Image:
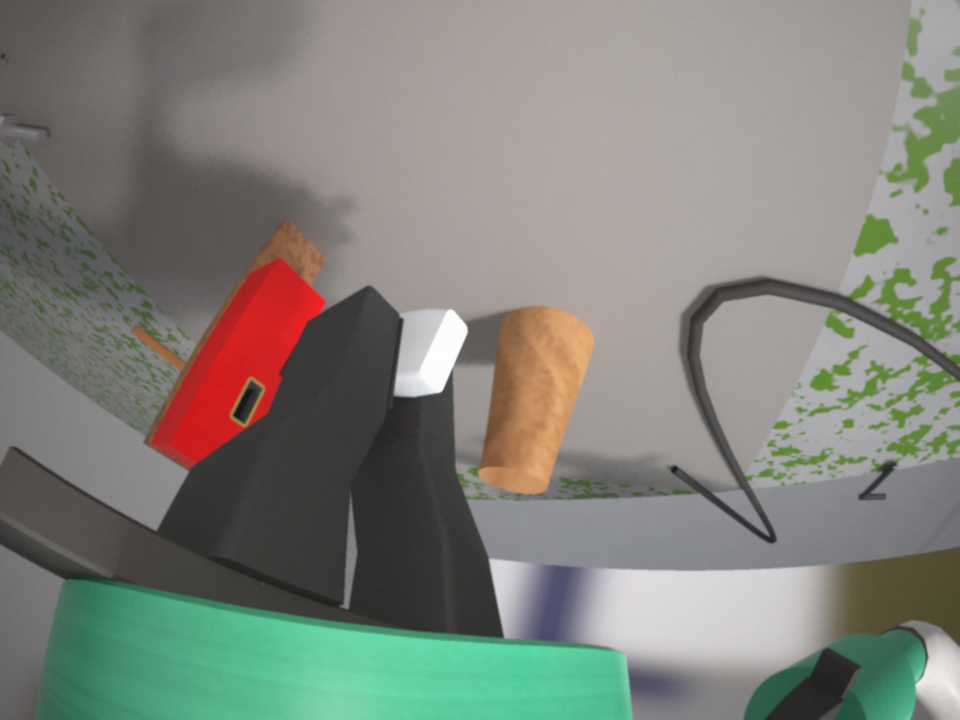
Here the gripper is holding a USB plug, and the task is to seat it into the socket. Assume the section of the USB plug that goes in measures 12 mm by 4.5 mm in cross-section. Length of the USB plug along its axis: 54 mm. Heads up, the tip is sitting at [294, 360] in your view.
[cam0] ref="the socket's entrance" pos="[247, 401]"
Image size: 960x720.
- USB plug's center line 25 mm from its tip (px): [349, 356]
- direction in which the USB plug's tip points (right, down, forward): [-0.79, 0.03, 0.62]
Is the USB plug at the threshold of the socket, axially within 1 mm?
no
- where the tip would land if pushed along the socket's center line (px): [261, 367]
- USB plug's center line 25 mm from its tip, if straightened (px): [354, 347]
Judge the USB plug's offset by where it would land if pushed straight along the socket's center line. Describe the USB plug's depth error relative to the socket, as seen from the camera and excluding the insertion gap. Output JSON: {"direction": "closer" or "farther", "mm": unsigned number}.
{"direction": "farther", "mm": 6.3}
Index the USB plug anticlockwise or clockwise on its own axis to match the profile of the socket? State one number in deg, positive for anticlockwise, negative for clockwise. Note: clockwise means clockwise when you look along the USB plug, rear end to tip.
0
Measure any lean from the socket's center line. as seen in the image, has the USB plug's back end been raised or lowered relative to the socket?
it's been lowered.
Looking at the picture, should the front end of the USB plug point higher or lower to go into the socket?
lower
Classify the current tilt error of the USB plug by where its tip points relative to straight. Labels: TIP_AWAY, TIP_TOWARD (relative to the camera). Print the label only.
TIP_AWAY
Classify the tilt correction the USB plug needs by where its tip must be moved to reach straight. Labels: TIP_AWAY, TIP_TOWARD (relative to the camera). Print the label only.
TIP_TOWARD
